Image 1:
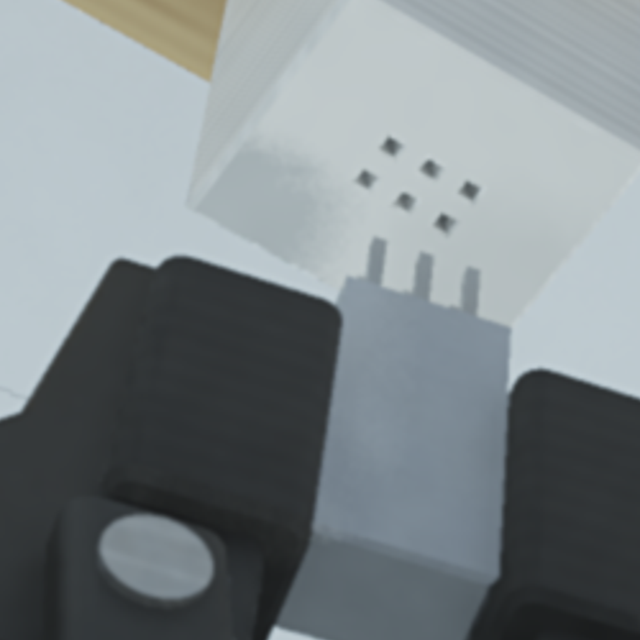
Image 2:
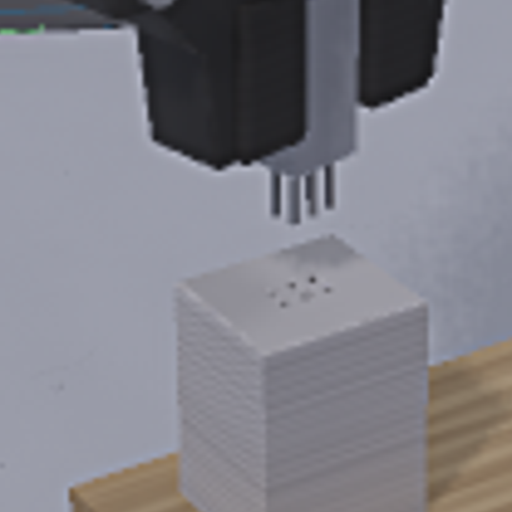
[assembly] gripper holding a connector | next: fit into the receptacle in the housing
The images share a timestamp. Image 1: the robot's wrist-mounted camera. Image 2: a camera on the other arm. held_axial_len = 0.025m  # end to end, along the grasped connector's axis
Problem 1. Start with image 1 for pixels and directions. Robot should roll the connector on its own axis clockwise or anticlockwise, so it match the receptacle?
clockwise
